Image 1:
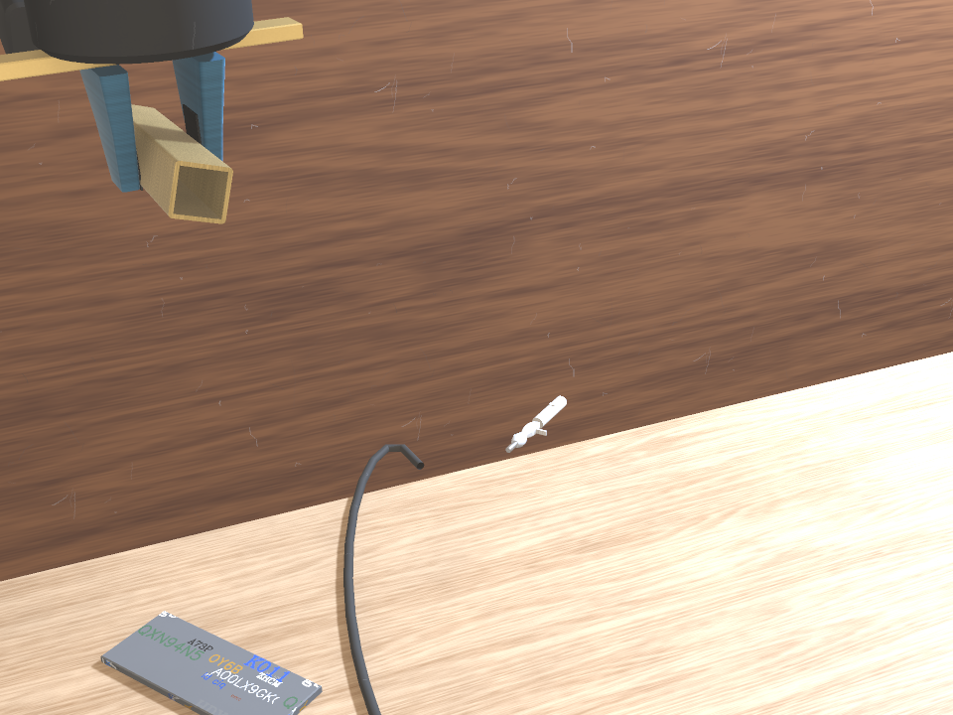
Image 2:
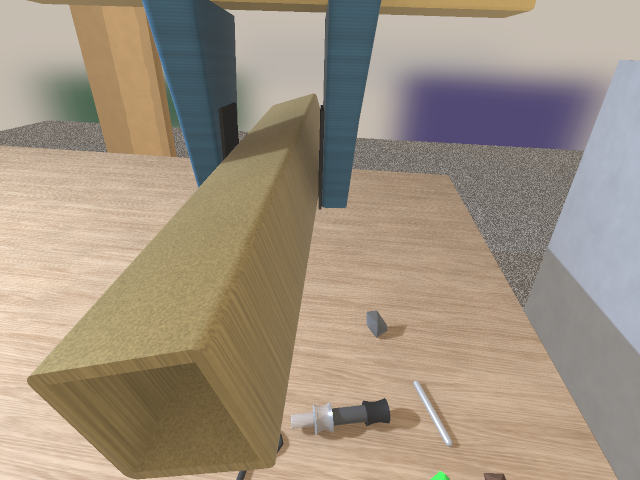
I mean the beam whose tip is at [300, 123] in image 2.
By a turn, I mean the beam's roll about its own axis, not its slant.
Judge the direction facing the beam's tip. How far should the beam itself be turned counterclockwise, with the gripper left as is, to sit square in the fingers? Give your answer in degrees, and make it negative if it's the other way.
+17
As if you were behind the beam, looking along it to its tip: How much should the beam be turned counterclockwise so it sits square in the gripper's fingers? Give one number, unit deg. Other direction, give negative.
-17
